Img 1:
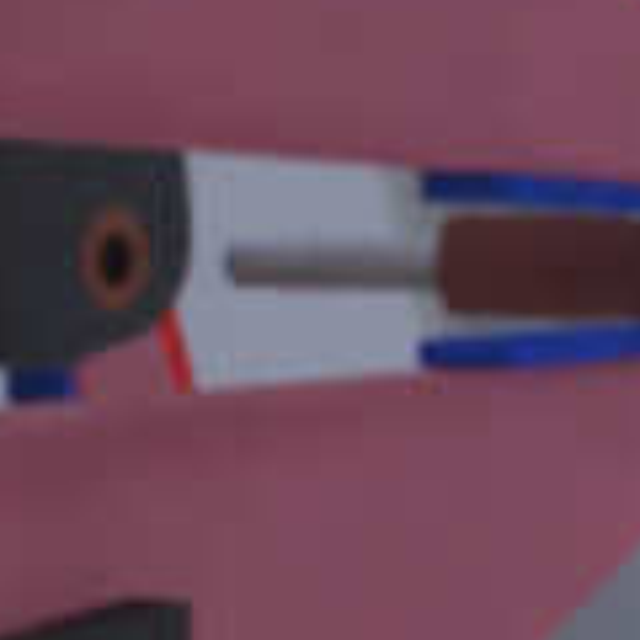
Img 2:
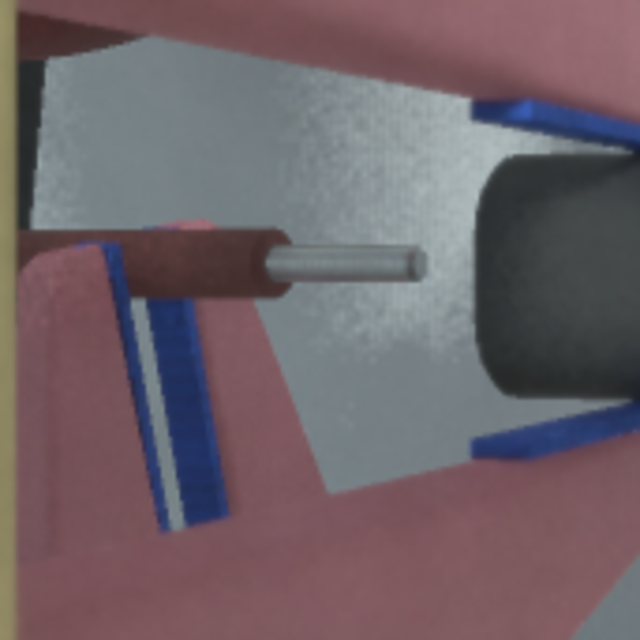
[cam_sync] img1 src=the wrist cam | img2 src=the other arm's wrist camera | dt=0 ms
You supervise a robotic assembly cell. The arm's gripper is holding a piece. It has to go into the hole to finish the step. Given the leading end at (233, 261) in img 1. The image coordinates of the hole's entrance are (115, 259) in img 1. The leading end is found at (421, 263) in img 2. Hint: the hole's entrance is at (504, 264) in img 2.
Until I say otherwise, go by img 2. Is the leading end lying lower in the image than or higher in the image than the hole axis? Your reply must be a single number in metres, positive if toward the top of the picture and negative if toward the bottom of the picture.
0.0001
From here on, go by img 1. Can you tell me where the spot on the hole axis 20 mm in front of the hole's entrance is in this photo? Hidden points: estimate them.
(362, 263)
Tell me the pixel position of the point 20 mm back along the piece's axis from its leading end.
(485, 265)
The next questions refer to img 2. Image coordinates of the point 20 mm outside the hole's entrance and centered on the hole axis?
(335, 264)
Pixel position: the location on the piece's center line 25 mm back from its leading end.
(218, 263)
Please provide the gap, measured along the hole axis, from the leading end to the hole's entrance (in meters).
0.0096
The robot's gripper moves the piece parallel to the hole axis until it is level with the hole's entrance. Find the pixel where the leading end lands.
(504, 263)
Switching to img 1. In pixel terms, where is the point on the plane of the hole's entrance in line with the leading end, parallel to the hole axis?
(115, 259)
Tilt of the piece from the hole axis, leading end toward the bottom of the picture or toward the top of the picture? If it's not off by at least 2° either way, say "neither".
neither
